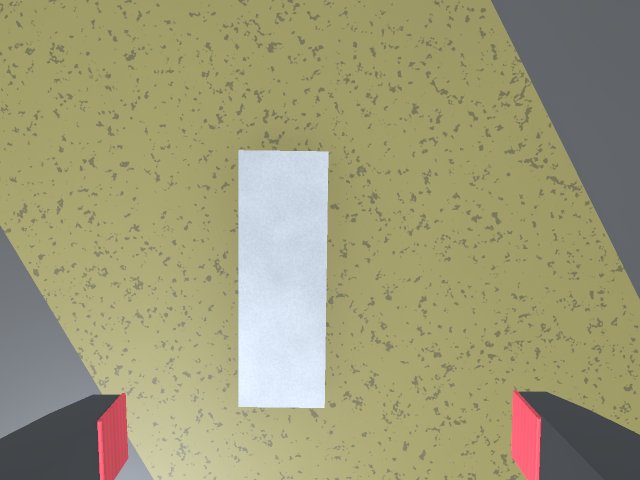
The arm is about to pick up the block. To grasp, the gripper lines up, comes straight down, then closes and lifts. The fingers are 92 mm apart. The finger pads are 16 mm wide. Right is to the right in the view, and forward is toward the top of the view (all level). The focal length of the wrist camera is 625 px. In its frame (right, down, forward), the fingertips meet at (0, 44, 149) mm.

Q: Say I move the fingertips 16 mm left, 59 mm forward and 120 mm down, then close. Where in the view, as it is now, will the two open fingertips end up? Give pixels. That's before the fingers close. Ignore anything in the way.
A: (170, 175) and (389, 174)

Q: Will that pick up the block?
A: Yes
